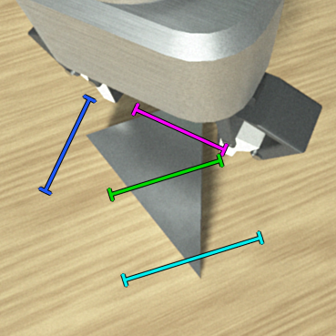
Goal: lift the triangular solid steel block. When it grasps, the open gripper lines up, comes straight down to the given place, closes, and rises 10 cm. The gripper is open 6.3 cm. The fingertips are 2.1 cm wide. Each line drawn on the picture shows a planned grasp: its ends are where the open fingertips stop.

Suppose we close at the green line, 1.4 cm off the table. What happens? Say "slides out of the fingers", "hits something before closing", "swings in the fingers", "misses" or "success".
success
